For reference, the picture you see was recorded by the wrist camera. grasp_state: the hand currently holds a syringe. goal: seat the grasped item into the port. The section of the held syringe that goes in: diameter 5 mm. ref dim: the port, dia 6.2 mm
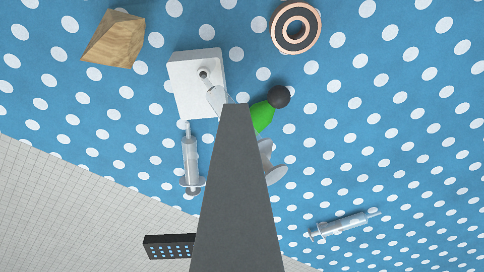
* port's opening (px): (203, 74)
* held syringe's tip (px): (202, 76)
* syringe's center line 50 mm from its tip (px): (235, 121)
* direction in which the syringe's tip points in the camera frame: [-0.49, -0.69, 0.54]
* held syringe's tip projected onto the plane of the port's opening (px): (203, 73)
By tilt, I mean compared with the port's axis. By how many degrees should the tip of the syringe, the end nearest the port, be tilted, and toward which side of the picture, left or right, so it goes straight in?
32° to the right
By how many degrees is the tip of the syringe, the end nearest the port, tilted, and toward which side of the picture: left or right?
32° to the left
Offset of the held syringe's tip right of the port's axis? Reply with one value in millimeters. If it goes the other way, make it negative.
0
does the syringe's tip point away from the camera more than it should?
no
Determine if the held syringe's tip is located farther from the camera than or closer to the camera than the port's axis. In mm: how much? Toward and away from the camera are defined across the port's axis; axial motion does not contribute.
closer, 1 mm
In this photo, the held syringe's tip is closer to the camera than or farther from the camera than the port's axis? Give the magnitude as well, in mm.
closer, 1 mm
